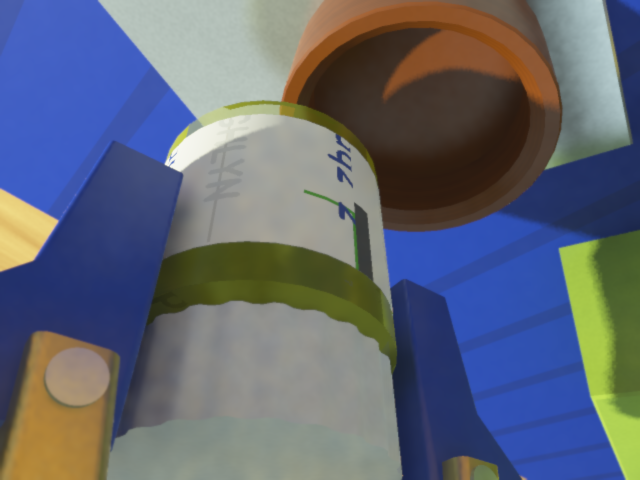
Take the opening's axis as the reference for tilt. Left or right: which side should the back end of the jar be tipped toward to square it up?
Left
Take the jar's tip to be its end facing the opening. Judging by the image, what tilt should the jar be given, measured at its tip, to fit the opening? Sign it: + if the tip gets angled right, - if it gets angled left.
8°
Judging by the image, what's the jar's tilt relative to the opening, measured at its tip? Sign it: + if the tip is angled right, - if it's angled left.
-8°
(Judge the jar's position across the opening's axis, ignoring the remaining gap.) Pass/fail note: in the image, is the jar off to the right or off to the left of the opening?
Off to the left
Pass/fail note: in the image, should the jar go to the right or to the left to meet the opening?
To the right
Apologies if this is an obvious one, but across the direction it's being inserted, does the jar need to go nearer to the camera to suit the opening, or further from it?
nearer
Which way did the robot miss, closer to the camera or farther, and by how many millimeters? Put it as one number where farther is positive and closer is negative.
+5.9 mm
